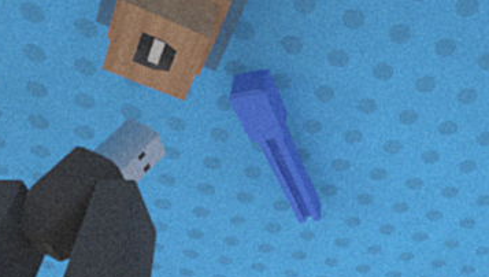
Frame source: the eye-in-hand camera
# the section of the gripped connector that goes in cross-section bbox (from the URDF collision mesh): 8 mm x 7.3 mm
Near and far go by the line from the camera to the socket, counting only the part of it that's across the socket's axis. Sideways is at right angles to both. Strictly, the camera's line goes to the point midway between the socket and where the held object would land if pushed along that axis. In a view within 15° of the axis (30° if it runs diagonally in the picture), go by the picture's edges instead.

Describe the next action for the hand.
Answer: Tilt the gripped connector's rear end 24° right and 17° towards the camera, pivoting on its tip. Roll it 29° clockwise, as seen from its rear end. Shift the gripped connector 4.2 mm left and 3.8 mm towards the camera. Then guide it straight in.
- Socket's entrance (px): [155, 54]
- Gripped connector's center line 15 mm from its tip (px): [97, 187]
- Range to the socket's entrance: 15.2 cm
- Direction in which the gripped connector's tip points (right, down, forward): [0.48, -0.71, 0.52]
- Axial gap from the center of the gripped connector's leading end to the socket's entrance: 21.0 mm
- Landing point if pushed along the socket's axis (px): [169, 73]
